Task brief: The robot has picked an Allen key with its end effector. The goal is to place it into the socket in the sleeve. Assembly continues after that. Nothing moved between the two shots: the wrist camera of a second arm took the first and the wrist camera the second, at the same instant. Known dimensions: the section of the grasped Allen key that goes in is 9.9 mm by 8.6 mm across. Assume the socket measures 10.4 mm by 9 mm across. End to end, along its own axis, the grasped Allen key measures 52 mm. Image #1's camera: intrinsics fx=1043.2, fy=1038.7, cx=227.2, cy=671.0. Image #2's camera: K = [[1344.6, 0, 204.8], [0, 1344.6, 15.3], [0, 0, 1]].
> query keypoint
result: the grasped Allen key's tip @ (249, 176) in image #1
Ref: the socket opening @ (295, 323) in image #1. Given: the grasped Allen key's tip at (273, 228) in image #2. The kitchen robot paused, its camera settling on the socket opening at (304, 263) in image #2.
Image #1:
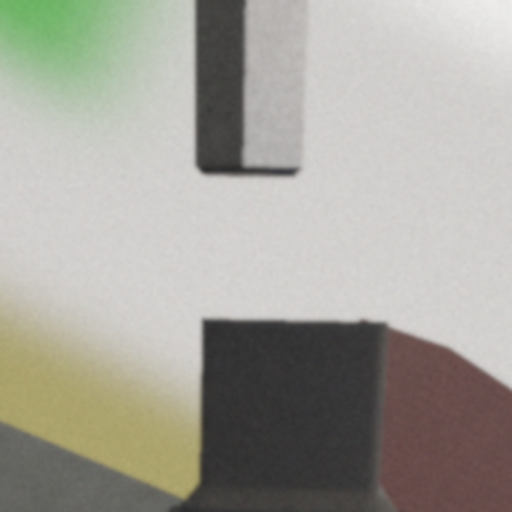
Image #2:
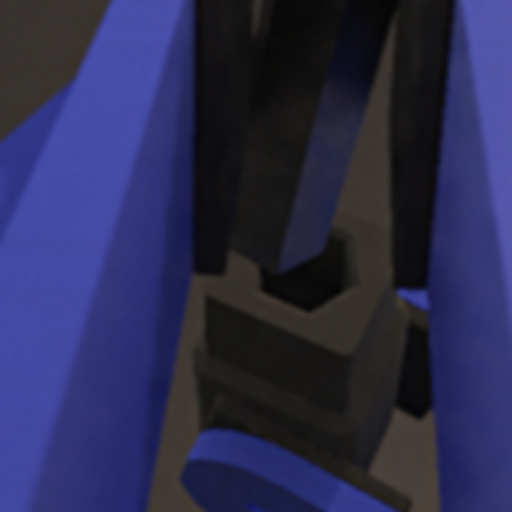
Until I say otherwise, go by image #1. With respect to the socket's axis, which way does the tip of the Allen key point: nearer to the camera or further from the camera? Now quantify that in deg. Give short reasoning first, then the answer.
Tip at (249, 176)
10 mm back along its center line: (252, 36)
If it were straight, that would be at (253, 40)
The difference has a component of 4.7 px nearer to the camera
At about 3.76 px/mm, that's 4.7 / 3.76 = 1.3 mm
Its tail end leans asin(1.3 / 10) = 7° that way, so its tip points further from the camera
=> Further, 7 deg
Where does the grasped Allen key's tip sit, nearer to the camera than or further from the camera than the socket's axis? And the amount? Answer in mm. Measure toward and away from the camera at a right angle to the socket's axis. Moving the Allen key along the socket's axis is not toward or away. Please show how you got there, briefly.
Image #1: tip at (249, 176), socket at (295, 323)
Image #2: tip at (273, 228), socket at (304, 263)
Let g be the gap along the axis, d the offset away from image #1's camera, and s the offset to the right in image #1
s ≈ -4.2 mm
In image #1 it looks 11.5 mm out along the axis: 1.0 g - 0.04 d = 11.5
In image #2 it looks -3.0 mm across the axis (right is positive): -0.93 d + 0.36 s = -3.0
Solving: g = 11.6 mm, d = 1.6 mm
=> Further, 1.6 mm
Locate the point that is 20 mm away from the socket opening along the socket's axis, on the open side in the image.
(305, 57)
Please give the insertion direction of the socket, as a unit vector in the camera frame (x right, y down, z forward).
[-0.02, 0.96, 0.28]
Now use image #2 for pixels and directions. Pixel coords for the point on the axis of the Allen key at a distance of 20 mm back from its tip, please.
(302, 107)
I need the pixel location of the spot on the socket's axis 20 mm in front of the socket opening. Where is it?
(309, 146)
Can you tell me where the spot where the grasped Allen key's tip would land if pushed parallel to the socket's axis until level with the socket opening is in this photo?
(272, 292)
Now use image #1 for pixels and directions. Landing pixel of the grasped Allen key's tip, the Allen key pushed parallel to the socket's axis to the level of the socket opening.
(246, 323)
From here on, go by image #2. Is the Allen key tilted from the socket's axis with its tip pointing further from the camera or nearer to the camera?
Further
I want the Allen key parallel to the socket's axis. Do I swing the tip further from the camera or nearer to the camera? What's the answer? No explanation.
Nearer
